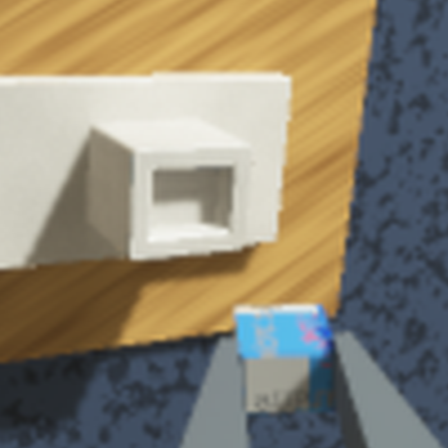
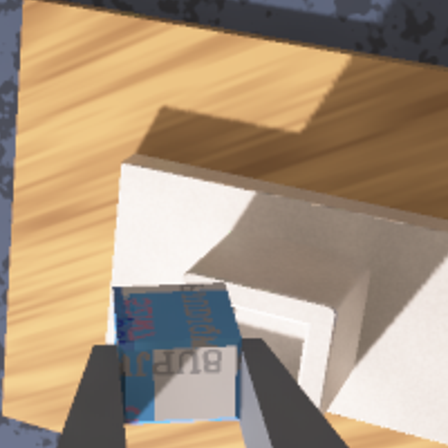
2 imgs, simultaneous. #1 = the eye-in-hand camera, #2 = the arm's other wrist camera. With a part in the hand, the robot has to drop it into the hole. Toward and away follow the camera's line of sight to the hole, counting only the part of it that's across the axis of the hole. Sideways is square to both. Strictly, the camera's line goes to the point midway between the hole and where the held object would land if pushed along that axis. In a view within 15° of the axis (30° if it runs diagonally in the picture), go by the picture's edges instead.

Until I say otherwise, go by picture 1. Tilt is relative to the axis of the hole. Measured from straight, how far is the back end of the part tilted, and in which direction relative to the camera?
21°, toward the camera

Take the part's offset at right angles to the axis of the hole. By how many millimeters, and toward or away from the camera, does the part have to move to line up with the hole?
14.1 mm toward the camera.

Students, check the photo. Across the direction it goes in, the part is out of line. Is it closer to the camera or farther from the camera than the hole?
Farther

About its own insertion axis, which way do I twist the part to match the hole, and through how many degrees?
Clockwise, through 7 degrees.

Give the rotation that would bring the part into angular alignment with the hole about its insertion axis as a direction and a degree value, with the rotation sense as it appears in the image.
clockwise 7 deg

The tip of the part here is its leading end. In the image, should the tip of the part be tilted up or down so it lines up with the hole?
down
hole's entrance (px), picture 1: [192, 202]
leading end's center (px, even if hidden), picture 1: [278, 333]
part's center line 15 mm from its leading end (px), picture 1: [284, 368]
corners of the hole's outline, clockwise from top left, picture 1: [154, 172], [232, 168], [227, 230], [151, 237]
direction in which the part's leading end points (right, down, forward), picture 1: [-0.03, -0.41, 0.91]
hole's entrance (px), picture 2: [250, 350]
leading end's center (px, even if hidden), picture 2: [168, 320]
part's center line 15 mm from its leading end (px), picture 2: [176, 364]
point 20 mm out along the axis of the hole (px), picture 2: [211, 396]
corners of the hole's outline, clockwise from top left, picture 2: [206, 302], [305, 327], [294, 398], [197, 372]
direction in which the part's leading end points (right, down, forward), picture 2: [-0.03, -0.41, 0.91]
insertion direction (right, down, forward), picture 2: [0.41, -0.36, 0.84]
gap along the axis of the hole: 32.6 mm
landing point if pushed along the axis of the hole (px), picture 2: [237, 253]
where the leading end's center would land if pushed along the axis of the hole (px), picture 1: [205, 277]
